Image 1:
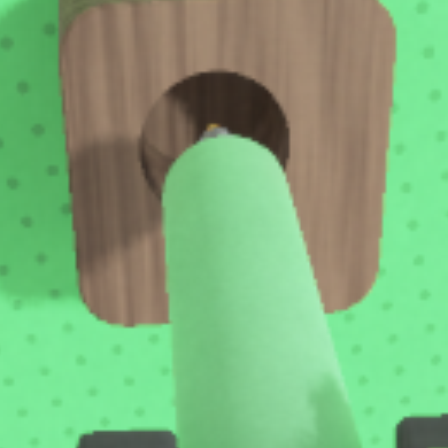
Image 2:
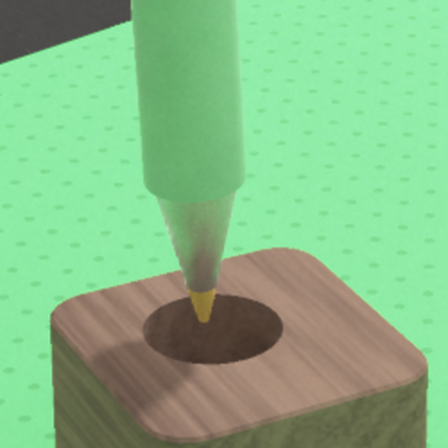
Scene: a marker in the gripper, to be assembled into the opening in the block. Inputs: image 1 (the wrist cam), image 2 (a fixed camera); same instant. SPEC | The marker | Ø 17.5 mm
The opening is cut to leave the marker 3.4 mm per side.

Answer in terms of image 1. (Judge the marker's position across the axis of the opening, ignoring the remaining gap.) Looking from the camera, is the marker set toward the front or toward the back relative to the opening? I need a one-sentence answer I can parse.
It is set toward the front.
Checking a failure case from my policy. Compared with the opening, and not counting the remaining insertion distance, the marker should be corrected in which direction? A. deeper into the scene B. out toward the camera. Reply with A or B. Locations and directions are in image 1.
A
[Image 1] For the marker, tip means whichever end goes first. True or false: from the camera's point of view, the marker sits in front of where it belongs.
True
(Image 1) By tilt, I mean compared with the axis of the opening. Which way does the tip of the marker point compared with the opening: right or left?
Right
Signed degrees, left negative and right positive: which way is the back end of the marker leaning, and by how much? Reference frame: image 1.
-3°
